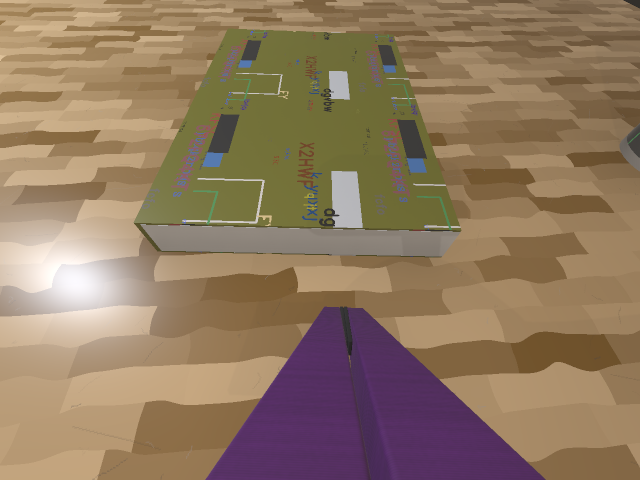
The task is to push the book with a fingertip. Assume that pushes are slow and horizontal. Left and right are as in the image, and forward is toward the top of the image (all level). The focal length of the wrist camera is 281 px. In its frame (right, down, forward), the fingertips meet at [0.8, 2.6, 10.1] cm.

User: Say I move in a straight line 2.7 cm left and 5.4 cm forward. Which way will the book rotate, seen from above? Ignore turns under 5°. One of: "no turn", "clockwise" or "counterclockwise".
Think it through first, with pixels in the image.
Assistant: The push goes from [343, 312] to [279, 200].
In the image, it goes mostly up.
The center of mass is at [307, 113]. Projected to the push's height, it's at [307, 120].
The push's line passes left of the center of mass.
Pushing up, left of the center of mass, turns it clockwise.
Answer: clockwise
